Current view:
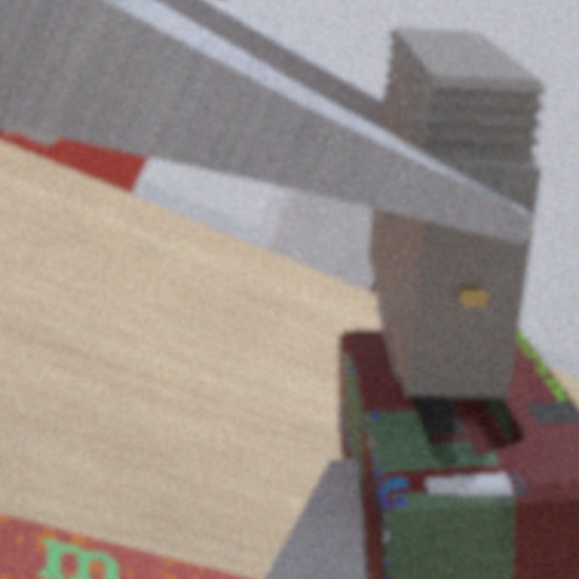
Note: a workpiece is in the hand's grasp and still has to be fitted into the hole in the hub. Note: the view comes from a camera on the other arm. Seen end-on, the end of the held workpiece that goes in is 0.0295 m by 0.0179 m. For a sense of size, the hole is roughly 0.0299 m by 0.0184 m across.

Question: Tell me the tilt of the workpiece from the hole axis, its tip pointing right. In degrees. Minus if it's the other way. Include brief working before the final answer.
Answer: Tip at [424, 345]
50 mm back along its center line: [449, 129]
If it were straight, that would be at [426, 120]
The difference has a component of 23.7 px right
At about 4.87 px/mm, that's 23.7 / 4.87 = 4.9 mm
Its tail end leans asin(4.9 / 50) = 6° that way, so its tip points left
Final answer: -6
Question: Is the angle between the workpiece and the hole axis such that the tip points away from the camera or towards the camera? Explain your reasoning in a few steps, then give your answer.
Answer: If it were straight, the workpiece would be seen about 61° from end-on
It's seen about 55° from end-on
Its tail end leans 61 - 55 = 6° towards the camera, so its tip points away from the camera
Final answer: Away
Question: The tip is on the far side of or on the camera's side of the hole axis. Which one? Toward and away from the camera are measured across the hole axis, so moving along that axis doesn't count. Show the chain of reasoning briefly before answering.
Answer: Tip at [424, 345], hole at [462, 409]
Gap along the axis ≈ 2.9 mm
Pushed straight in, it lands at [424, 358]
Its miss has a component of 46.6 px away from the camera
Scale that way ≈ 2.81 px/mm
Offset = 46.6 / 2.81 = 16.6 mm
Final answer: Far side
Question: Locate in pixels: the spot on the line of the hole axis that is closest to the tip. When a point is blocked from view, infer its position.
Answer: [462, 394]
